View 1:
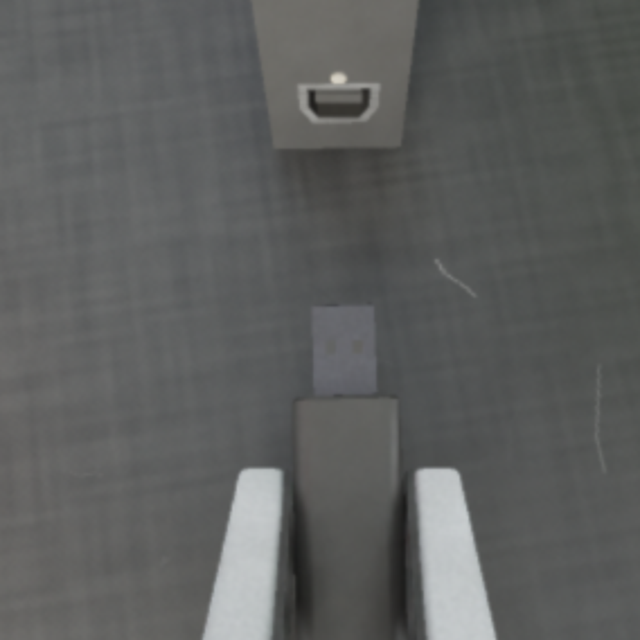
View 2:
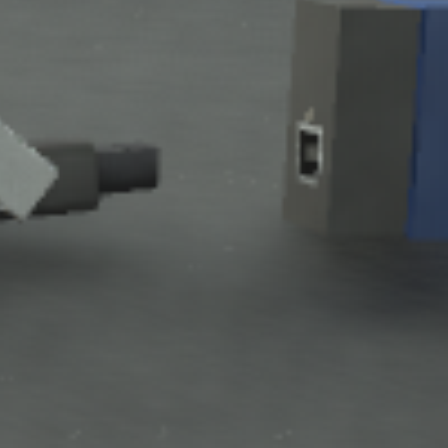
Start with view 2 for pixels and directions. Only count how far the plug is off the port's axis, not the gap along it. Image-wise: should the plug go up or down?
Up

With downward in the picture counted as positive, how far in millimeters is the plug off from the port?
+2.2 mm

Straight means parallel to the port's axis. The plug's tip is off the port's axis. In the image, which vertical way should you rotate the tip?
Down
